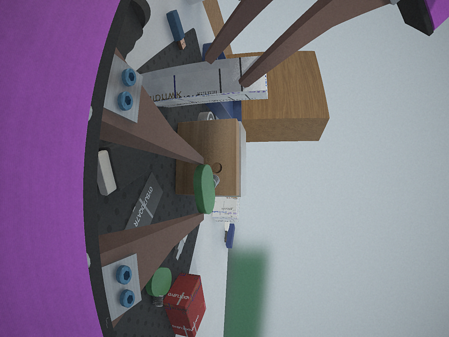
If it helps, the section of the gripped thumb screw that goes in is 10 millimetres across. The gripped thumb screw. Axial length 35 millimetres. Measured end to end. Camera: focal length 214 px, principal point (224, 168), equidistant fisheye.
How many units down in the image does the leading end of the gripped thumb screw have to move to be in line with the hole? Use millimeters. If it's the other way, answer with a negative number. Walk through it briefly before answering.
Tip at (214, 179), hole at (216, 167)
Gap along the axis ≈ 25.0 mm
Pushed straight in, it lands at (221, 180)
Its miss has a component of 13.1 px down in the image
Scale that way ≈ 1.07 px/mm
Offset = 13.1 / 1.07 = 12.2 mm
Answer: -12.2

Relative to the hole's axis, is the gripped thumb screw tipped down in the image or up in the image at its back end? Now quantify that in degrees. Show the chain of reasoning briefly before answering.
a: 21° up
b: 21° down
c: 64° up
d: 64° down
Tip at (214, 179)
30 mm back along its center line: (201, 193)
If it were straight, that would be at (202, 178)
The difference has a component of 15.4 px down in the image
At about 1.45 px/mm, that's 15.4 / 1.45 = 10.6 mm
Its back end leans asin(10.6 / 30) = 21° that way, so its tip points up in the image
Answer: b

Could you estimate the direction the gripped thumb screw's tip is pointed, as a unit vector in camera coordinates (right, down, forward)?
[0.24, -0.27, 0.93]
